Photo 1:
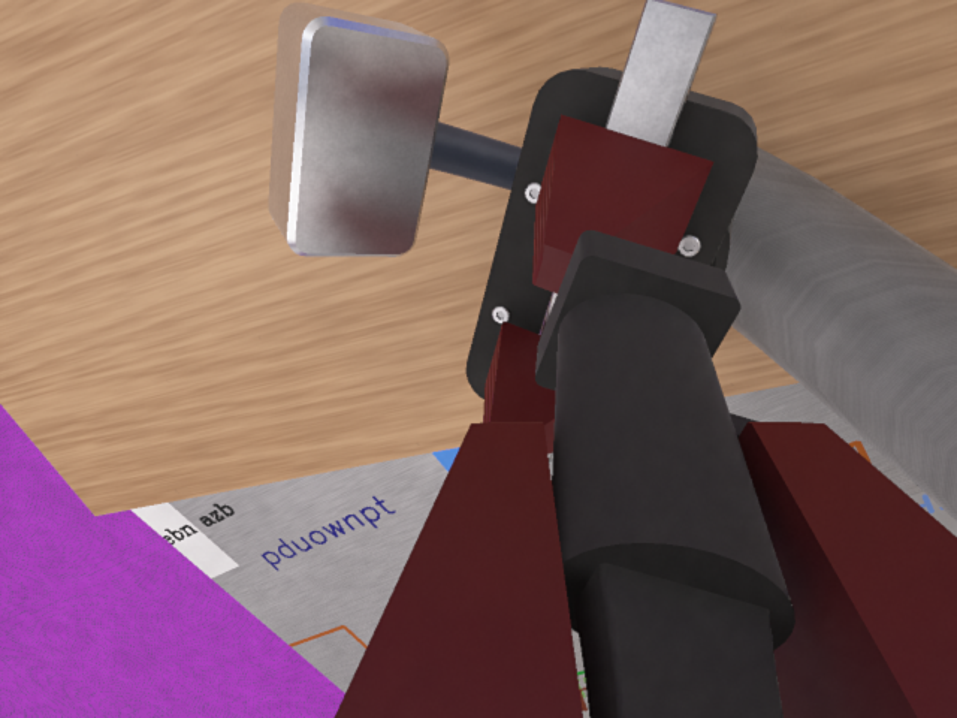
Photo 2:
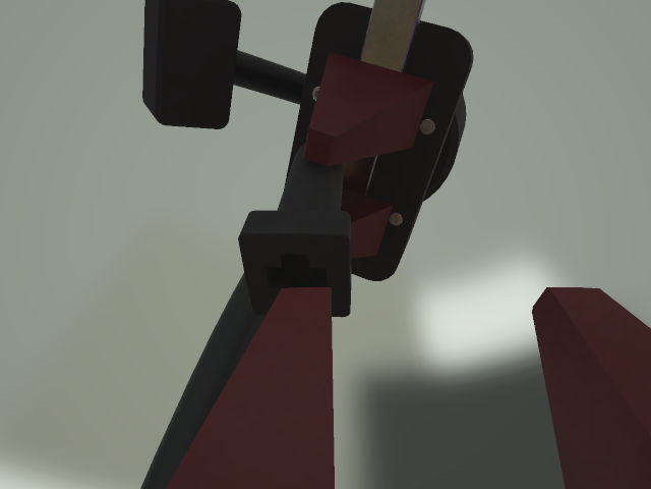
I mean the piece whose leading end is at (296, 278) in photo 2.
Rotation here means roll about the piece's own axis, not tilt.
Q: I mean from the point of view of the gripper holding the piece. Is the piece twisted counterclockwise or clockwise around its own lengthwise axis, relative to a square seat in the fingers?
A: Clockwise

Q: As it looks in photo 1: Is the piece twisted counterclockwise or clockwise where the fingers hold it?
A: Clockwise

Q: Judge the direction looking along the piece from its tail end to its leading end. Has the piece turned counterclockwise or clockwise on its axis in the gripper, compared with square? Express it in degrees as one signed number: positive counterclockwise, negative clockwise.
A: -15

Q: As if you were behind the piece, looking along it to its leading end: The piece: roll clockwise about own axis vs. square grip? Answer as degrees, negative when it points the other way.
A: 15
